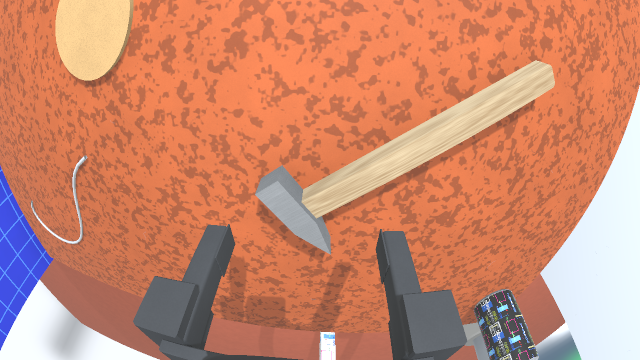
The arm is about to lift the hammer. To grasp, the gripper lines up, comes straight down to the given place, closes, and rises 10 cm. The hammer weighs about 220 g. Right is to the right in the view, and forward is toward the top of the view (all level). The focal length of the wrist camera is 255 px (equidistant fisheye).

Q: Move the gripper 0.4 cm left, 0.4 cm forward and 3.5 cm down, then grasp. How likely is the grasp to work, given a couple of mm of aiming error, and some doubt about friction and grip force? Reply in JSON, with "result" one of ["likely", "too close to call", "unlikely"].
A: {"result": "too close to call"}

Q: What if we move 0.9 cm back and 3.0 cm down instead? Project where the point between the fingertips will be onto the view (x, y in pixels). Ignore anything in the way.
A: (307, 216)

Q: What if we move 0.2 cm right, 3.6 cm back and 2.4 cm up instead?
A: (307, 305)

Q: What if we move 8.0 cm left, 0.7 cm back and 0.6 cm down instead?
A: (187, 232)

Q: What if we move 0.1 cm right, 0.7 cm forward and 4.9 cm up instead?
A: (298, 308)

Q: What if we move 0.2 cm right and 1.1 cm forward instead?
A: (306, 224)

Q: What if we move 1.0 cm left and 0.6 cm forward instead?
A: (285, 231)

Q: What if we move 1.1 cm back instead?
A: (304, 251)

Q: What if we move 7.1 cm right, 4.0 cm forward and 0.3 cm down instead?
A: (439, 178)
